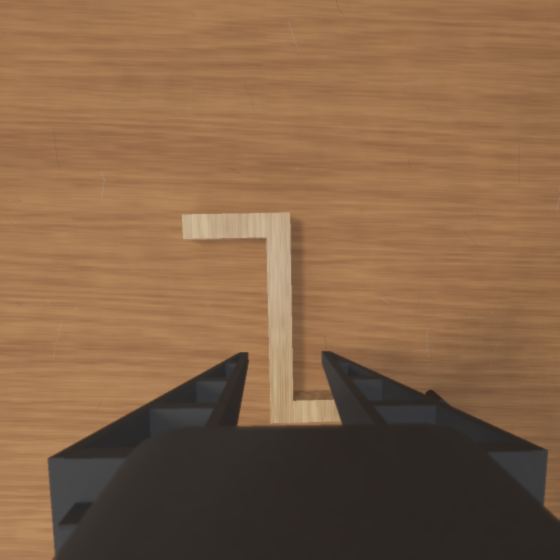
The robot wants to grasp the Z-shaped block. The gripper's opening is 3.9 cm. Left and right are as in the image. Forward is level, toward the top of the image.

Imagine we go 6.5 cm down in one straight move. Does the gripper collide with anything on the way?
No.
